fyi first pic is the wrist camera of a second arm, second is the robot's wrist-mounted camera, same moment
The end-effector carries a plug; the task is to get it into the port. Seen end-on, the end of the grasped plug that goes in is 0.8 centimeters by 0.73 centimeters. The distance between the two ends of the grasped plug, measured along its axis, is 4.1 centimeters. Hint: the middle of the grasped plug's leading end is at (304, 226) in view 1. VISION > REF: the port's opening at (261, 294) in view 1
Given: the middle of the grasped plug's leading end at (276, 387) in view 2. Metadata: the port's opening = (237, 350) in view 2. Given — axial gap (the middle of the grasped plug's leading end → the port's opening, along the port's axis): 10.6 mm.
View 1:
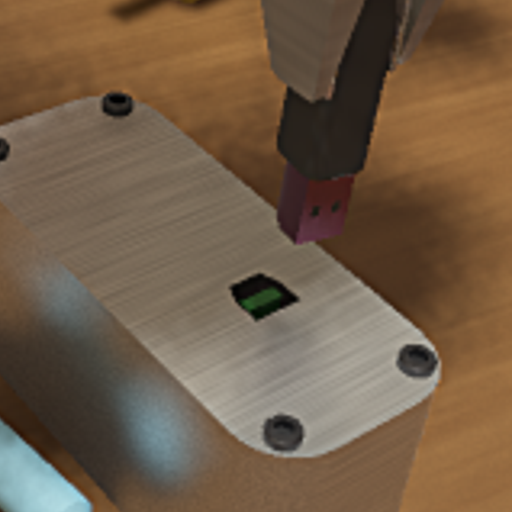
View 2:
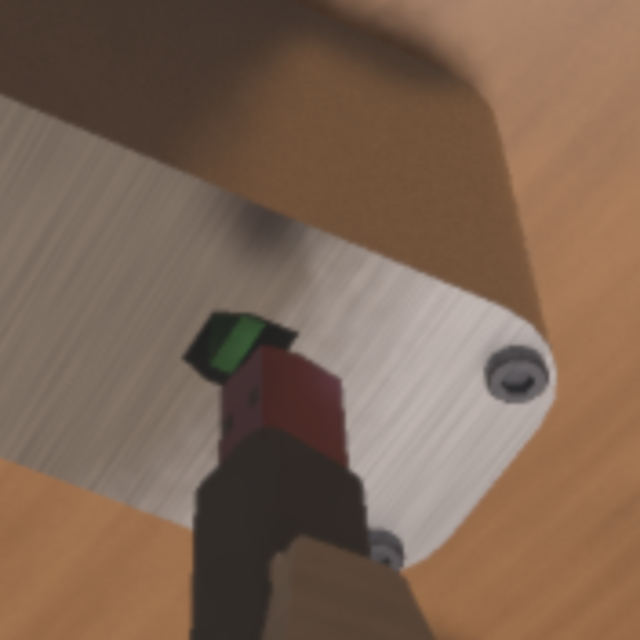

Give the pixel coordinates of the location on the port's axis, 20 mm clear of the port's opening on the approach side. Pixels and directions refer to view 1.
(280, 188)
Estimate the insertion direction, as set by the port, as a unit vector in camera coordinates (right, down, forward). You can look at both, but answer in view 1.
[-0.09, 0.77, 0.63]
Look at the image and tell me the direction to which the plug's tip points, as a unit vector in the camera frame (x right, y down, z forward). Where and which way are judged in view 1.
[-0.11, 0.81, 0.58]
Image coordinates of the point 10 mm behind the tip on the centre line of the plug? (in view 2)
(278, 471)
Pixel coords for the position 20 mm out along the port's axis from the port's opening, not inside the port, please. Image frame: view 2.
(238, 522)
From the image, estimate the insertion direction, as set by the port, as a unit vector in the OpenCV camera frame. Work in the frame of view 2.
[0.00, -0.49, 0.87]
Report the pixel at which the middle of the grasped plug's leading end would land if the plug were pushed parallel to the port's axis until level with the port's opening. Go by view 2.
(273, 302)
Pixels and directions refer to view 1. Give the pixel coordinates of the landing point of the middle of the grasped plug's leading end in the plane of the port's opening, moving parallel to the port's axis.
(294, 281)
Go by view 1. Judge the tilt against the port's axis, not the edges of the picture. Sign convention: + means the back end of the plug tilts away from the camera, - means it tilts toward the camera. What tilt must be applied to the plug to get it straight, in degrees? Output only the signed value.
-4
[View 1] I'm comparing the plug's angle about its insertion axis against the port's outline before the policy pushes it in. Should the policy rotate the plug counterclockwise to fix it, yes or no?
Yes.
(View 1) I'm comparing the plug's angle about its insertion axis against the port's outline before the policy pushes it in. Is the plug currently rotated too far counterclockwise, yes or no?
No.
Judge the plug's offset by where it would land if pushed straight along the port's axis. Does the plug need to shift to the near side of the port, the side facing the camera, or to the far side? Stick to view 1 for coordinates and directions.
near
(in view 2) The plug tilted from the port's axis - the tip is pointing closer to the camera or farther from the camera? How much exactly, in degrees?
4° farther
